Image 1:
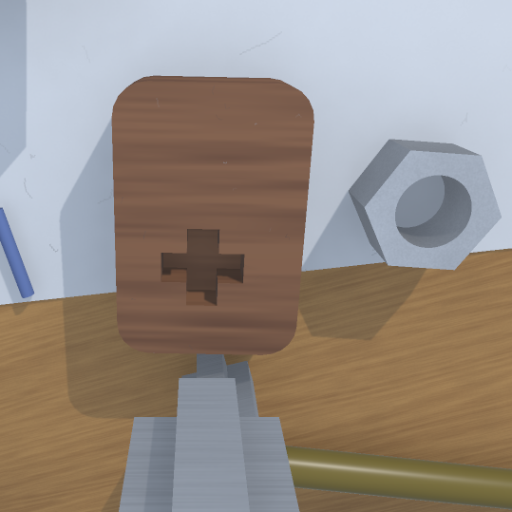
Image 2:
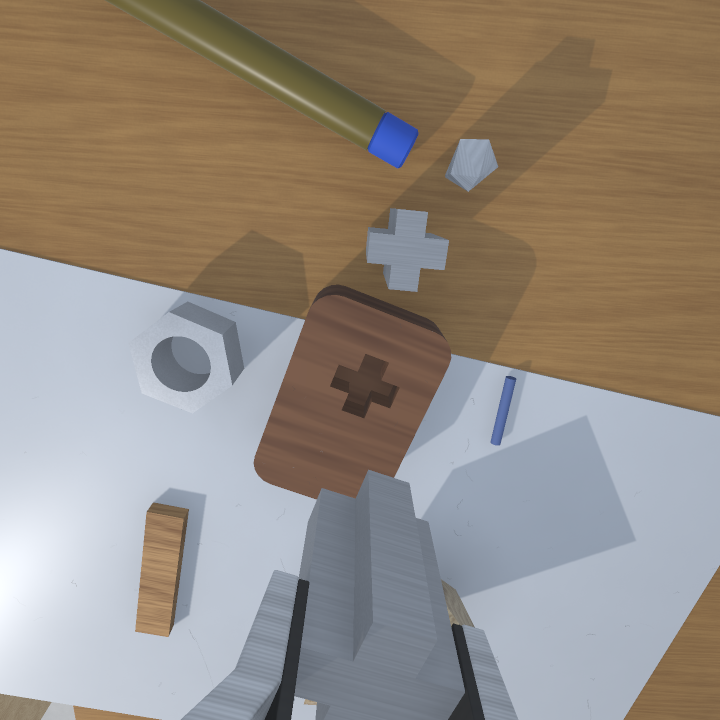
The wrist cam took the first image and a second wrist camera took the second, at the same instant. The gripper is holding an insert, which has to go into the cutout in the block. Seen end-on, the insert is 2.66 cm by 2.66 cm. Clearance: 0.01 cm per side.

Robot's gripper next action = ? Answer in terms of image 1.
It's lined up and straight, so push it straight in.
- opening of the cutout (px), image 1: [202, 268]
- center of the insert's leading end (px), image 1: [206, 439]
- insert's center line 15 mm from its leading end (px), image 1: [208, 503]
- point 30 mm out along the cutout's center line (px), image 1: [203, 311]
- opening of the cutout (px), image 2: [364, 386]
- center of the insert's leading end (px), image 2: [368, 521]
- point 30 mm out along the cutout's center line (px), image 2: [365, 420]
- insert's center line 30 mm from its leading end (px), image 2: [371, 641]
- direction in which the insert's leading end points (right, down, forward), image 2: [0.00, -0.31, 0.95]
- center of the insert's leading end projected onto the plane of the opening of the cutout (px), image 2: [364, 387]
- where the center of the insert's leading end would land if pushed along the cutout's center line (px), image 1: [202, 268]
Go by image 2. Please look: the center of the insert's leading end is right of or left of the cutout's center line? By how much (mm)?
0.0 mm
